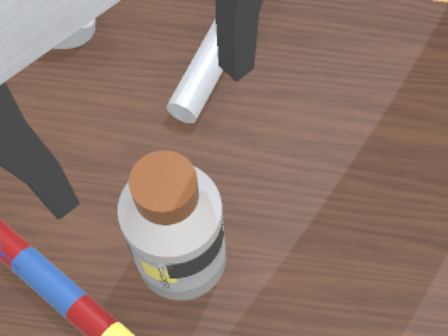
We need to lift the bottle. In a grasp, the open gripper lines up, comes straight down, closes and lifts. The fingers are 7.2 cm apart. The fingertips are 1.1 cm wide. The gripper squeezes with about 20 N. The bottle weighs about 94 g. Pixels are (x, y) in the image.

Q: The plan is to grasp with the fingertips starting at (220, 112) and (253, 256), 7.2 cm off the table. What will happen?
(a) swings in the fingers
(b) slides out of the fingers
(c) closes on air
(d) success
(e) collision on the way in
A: c
